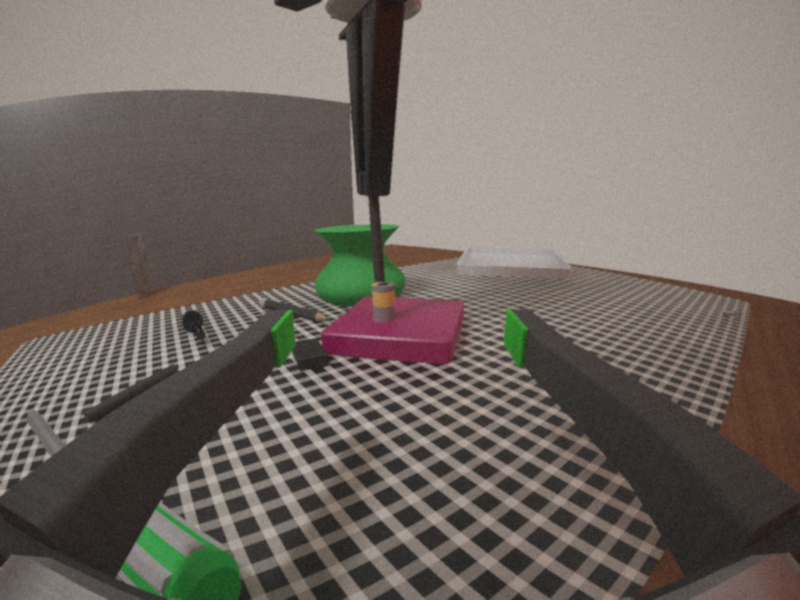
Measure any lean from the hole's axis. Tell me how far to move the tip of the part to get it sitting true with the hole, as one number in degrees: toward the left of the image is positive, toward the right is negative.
2°
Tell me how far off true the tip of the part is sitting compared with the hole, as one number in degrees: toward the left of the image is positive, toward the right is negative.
-2°
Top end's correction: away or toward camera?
toward
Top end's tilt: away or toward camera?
away
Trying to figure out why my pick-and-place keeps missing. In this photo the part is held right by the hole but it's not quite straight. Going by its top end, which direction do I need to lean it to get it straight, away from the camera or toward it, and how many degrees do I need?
Toward the camera, 6°
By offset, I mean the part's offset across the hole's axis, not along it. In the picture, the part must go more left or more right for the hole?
More right
